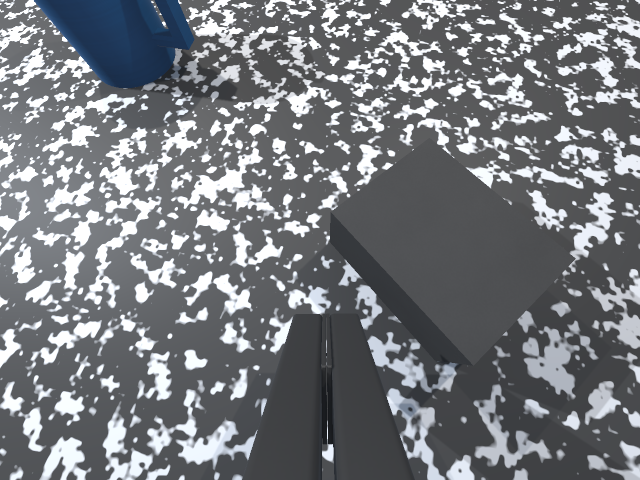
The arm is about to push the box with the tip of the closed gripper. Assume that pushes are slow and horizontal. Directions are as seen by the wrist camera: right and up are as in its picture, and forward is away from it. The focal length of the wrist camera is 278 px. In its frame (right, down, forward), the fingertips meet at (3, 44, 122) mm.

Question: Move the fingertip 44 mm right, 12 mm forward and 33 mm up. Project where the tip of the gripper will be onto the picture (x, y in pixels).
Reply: (417, 261)

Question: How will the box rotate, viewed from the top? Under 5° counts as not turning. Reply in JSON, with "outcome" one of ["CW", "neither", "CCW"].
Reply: {"outcome": "neither"}
